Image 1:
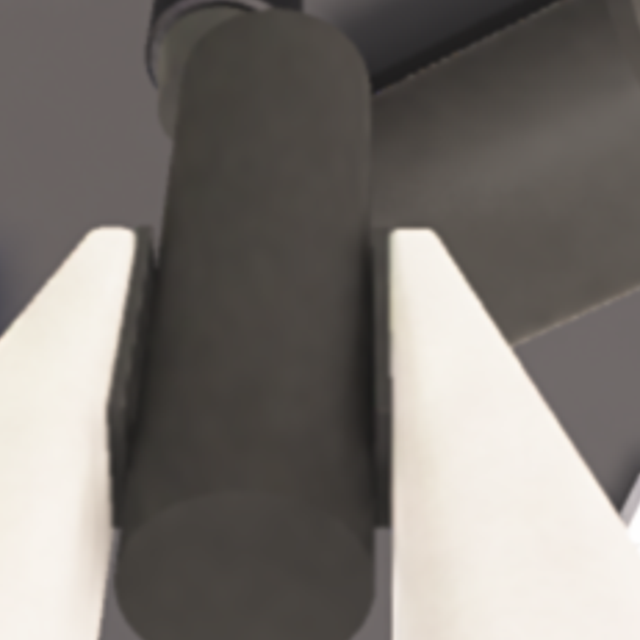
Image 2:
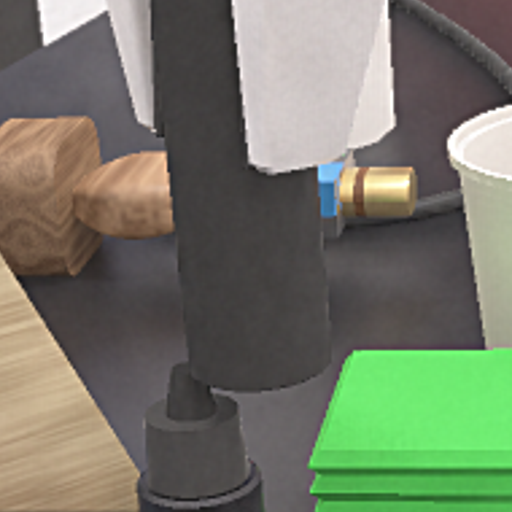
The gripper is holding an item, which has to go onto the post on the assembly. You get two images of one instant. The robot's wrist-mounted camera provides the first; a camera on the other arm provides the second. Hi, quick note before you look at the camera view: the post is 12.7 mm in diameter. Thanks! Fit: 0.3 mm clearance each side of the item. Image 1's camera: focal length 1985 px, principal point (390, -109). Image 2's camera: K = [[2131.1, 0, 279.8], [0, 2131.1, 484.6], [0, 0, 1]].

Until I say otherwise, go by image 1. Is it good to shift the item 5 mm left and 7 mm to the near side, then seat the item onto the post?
Not yet. That move goes the wrong way. Shift the item 5 mm left and 7 mm to the far side. Then slide it straight on.
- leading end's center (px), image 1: (275, 86)
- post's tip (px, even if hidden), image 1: (214, 146)
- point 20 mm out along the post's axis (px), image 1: (199, 287)
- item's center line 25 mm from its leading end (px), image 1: (264, 263)
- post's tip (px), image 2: (186, 367)
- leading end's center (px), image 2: (260, 363)
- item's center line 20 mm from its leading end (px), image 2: (245, 203)
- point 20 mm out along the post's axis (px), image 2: (169, 208)
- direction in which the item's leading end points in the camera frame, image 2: [0.08, 0.90, 0.44]
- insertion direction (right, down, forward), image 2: [0.08, 0.90, 0.44]
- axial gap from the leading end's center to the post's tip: 0 mm
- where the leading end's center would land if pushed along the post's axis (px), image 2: (260, 365)
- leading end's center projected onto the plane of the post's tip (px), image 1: (275, 85)
